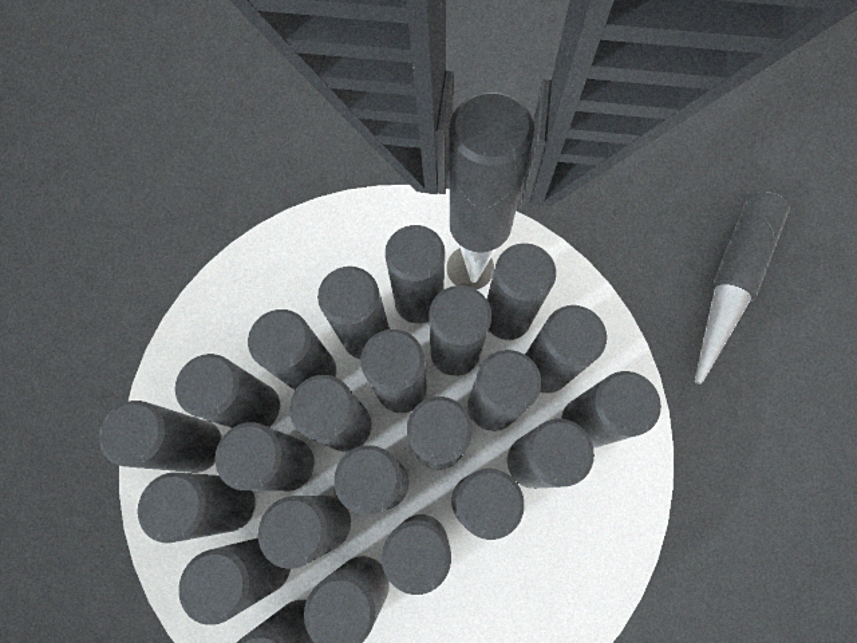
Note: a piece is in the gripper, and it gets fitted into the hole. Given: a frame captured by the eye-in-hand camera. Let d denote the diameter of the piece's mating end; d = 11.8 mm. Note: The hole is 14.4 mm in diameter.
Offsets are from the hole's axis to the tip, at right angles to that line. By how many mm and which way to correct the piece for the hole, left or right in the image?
1.5 mm left
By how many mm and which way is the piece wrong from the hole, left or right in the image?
1.5 mm right
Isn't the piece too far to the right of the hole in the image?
Yes
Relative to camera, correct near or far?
Far
